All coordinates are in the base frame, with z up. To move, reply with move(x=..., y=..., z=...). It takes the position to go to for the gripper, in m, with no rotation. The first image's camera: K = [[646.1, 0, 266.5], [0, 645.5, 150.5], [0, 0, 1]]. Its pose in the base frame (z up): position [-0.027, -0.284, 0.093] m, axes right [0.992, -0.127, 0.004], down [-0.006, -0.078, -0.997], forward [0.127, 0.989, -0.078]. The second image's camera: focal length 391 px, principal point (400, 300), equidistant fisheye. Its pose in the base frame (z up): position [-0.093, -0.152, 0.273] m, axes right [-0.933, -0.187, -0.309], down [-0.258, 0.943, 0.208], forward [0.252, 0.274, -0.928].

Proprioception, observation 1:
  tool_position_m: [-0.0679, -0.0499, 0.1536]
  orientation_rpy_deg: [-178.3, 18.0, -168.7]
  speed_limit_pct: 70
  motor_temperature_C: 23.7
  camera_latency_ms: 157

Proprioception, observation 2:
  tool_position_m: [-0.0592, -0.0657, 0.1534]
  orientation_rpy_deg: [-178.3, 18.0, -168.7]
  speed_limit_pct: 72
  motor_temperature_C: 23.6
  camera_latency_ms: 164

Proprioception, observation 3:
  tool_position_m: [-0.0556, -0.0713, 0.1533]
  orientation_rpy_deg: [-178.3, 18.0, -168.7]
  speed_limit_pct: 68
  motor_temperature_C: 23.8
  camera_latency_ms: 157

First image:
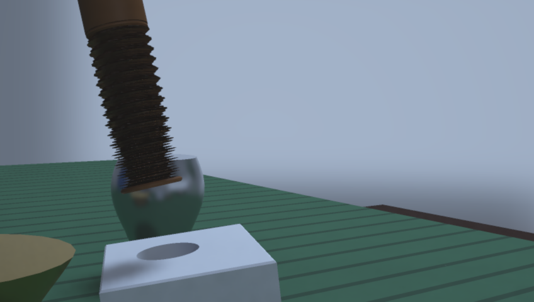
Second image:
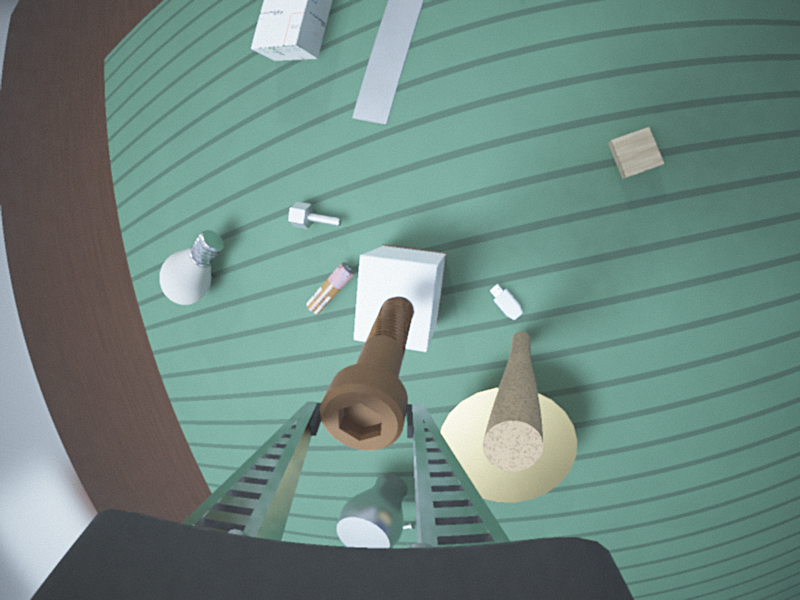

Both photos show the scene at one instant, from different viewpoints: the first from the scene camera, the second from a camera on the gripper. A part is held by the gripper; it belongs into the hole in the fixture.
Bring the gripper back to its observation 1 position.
move(x=-0.0679, y=-0.0499, z=0.1536)
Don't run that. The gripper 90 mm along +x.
move(x=0.0344, y=-0.0713, z=0.1533)
